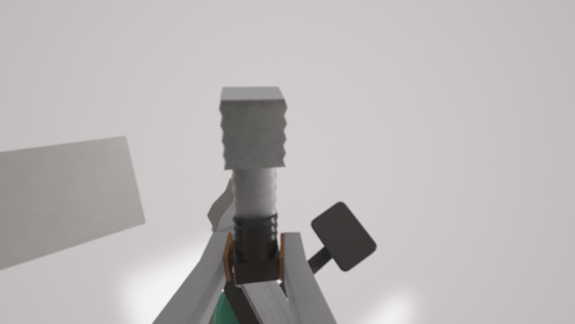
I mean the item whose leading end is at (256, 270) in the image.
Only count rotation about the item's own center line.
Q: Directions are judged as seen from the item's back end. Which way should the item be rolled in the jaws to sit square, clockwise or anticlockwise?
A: clockwise
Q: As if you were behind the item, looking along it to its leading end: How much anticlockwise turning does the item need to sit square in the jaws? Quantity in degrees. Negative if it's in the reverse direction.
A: -9
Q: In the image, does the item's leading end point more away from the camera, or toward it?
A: away
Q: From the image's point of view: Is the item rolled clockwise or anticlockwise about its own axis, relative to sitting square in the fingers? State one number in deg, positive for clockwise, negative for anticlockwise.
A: -9
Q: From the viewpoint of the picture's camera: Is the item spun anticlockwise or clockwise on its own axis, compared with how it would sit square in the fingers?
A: anticlockwise
